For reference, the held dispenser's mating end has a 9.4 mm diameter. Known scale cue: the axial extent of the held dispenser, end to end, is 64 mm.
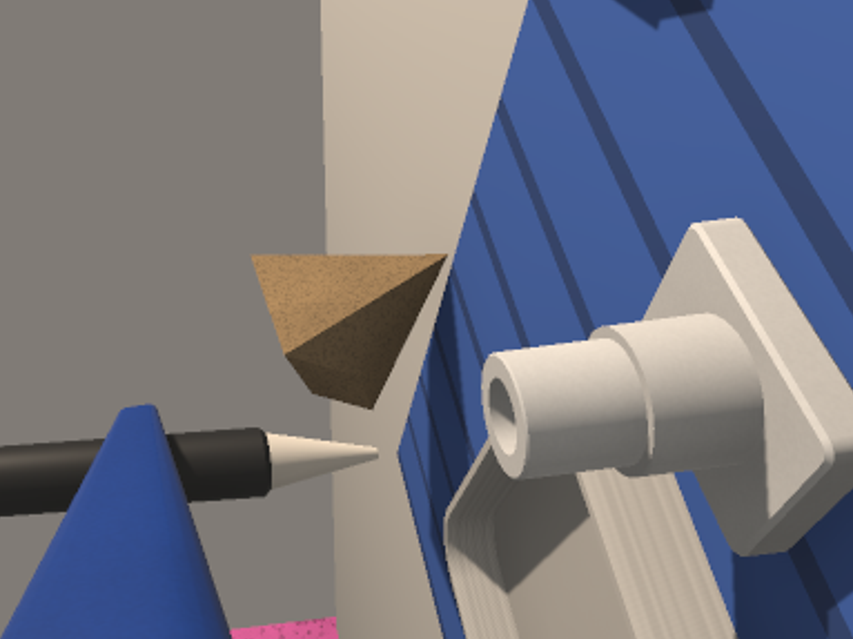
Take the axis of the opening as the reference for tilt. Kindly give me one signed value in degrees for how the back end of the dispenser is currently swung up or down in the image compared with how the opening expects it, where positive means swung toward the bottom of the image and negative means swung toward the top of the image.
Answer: -3°
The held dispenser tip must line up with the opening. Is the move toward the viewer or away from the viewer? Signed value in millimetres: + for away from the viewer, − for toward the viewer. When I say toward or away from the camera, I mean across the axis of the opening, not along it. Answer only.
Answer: 4.8
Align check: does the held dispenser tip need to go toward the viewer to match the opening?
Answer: No
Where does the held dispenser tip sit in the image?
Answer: (376,453)
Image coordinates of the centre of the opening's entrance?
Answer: (502,416)
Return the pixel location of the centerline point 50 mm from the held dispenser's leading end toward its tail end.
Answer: (76,475)
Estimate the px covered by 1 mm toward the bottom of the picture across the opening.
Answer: 5.9
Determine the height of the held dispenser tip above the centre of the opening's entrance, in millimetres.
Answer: 22.9 mm
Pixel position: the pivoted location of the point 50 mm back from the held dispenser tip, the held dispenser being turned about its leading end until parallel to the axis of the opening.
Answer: (80,491)
